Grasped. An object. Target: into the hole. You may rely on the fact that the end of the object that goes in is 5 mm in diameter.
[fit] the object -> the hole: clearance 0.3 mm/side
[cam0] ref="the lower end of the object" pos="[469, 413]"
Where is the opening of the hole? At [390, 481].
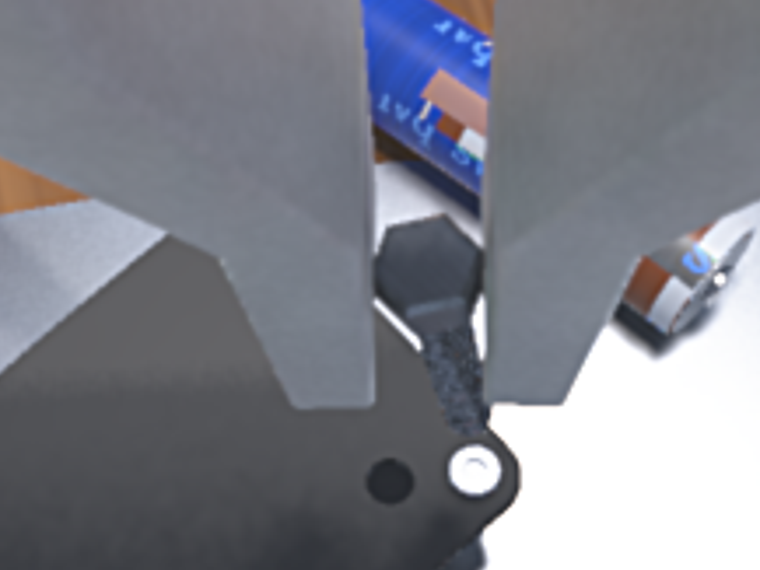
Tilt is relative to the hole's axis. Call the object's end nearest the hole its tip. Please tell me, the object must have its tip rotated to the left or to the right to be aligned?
To the left.

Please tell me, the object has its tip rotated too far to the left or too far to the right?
Too far to the right.

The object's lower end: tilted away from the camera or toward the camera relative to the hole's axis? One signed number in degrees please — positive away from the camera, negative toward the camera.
0

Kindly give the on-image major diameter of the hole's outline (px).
49

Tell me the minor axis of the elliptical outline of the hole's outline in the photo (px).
46

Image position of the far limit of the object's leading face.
[469, 390]

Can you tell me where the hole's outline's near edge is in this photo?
[390, 504]

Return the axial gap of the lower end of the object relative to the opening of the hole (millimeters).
24.6

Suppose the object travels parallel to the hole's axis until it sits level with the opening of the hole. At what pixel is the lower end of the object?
[463, 480]

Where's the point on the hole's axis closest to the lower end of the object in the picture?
[383, 414]

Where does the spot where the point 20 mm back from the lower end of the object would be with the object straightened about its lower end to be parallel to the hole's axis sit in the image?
[475, 341]
